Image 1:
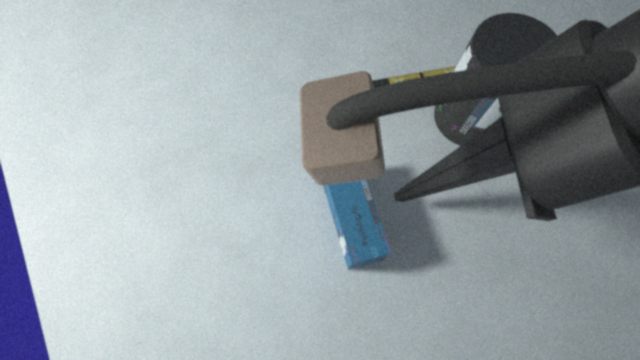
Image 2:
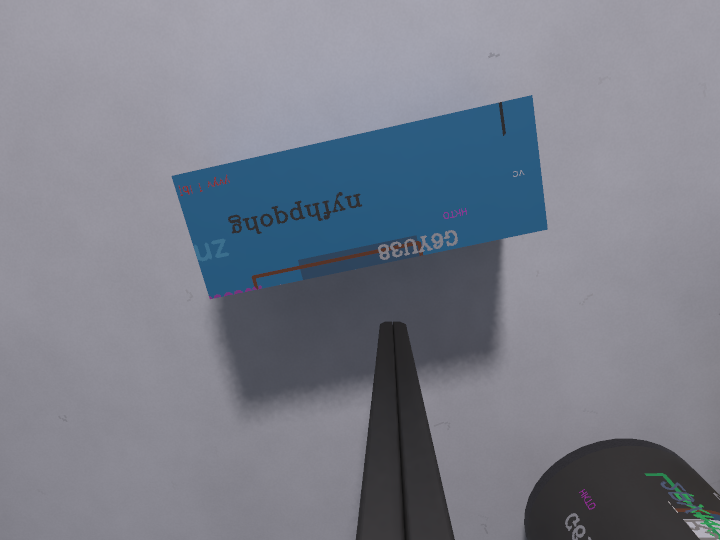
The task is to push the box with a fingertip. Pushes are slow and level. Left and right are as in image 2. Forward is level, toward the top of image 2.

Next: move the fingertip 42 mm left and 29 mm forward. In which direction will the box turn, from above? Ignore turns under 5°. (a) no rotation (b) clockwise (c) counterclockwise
b

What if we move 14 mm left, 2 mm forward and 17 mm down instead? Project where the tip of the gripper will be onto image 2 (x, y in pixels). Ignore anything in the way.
(349, 305)
